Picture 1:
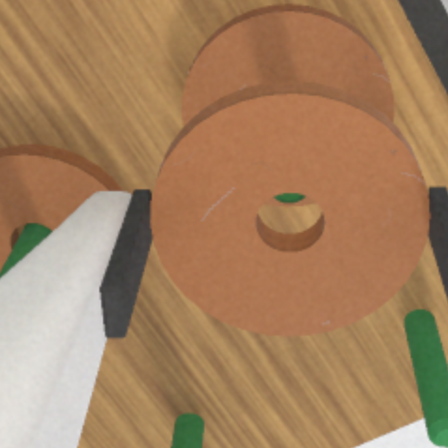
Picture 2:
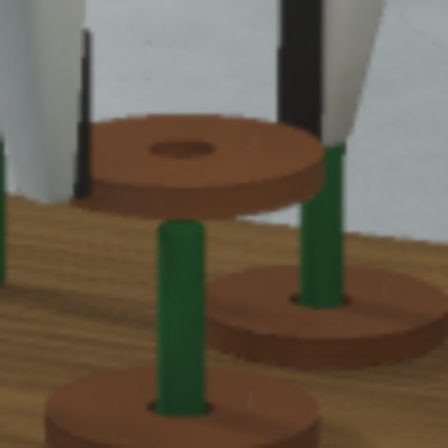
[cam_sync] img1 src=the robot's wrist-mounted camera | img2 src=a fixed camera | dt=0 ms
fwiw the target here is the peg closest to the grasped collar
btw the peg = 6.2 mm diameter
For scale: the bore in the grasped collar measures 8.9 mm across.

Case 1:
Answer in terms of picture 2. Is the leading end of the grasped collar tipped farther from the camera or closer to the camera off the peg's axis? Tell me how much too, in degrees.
0.2° farther
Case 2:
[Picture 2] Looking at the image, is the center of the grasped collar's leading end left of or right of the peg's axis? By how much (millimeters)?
0.1 mm right
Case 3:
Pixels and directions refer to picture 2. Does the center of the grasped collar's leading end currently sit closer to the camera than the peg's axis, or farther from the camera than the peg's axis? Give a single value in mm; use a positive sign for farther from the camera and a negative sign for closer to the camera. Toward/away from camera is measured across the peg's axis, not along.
-0.2
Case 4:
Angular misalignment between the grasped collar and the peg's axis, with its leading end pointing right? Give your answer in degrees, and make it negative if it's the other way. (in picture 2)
0.3
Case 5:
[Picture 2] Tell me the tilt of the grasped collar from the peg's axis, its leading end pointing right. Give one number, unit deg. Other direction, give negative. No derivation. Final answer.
0.3
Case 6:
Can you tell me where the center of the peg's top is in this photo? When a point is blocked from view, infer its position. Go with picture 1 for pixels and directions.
(289, 188)
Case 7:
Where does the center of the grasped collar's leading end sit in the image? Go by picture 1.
(289, 205)
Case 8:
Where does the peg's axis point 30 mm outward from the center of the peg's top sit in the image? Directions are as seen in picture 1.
(292, 326)
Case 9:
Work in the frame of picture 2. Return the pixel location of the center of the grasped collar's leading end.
(183, 182)
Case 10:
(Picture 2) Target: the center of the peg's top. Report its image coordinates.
(181, 219)
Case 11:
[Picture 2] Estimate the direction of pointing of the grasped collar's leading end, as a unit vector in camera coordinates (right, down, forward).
[0.05, 0.96, 0.26]
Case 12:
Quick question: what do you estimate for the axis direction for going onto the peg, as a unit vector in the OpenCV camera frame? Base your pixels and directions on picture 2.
[0.04, 0.96, 0.26]
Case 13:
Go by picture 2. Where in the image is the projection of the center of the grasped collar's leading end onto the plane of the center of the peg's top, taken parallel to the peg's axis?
(182, 219)
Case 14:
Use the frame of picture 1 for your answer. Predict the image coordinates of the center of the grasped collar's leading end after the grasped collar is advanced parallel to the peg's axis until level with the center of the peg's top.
(289, 187)
